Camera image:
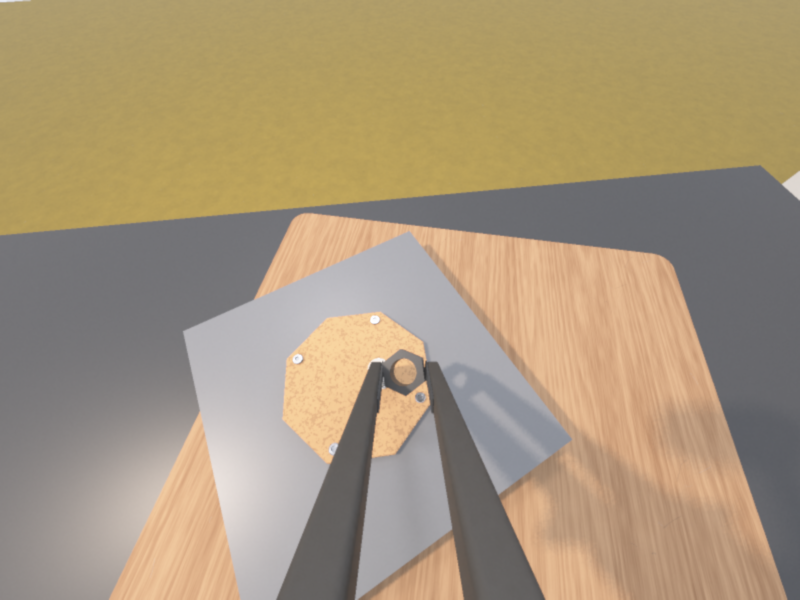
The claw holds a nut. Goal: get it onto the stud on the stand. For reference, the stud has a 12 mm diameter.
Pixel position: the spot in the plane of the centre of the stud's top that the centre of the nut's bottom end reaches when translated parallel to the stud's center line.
[406, 376]

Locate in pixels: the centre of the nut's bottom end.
[406, 371]

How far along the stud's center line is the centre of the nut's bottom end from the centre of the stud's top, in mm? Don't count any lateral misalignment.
10.0 mm

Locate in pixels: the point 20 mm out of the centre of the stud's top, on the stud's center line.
[375, 356]

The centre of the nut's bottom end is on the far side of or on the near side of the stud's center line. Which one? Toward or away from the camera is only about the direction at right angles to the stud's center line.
Near side

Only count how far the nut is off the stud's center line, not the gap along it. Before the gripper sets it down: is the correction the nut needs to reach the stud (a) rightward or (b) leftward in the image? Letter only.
b

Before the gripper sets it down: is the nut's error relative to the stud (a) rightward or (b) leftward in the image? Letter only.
a

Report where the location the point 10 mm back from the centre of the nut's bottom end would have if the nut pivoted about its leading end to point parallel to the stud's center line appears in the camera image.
[406, 365]

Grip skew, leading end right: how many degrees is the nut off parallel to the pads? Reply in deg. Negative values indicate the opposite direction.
10

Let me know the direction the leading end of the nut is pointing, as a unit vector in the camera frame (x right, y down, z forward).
[0.18, 0.18, 0.97]

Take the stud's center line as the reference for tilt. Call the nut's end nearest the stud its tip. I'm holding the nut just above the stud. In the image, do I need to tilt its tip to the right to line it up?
No

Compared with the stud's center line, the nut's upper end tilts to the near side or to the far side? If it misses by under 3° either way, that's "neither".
Near side

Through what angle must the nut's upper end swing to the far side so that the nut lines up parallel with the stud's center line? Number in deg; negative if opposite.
18

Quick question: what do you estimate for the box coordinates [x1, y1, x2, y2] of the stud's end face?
[367, 358, 388, 378]

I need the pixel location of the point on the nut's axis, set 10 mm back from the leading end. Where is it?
[403, 372]
